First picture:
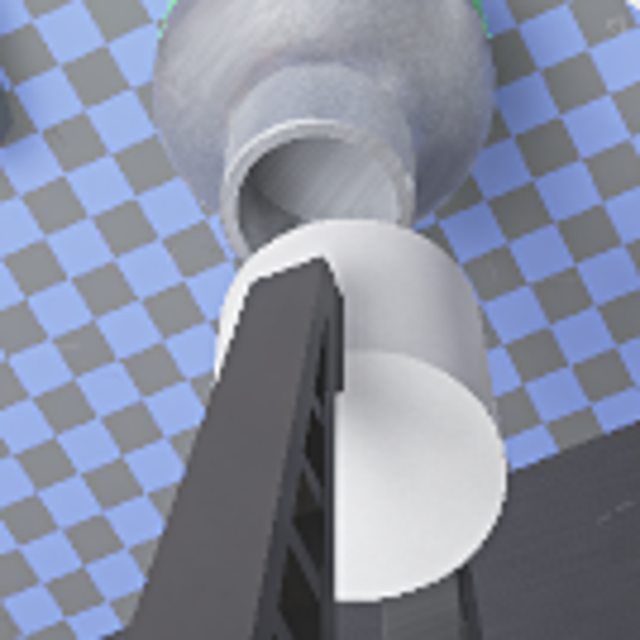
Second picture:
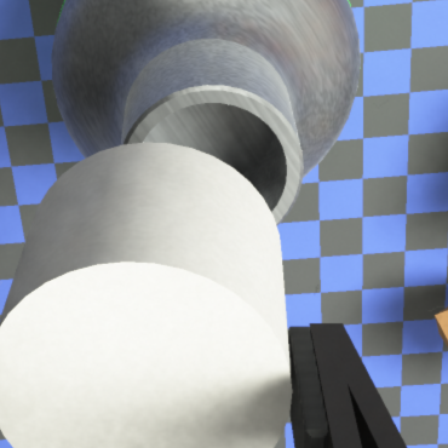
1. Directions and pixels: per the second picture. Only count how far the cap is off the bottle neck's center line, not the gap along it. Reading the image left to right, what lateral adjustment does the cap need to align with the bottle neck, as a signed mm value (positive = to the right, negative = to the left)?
+6.7 mm
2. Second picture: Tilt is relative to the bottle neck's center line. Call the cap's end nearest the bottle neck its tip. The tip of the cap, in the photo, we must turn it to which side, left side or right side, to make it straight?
left
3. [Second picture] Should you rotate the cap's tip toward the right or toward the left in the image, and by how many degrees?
Toward the left, 2°
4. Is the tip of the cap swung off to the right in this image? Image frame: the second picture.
Yes.
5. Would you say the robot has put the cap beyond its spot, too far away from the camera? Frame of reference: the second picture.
Yes
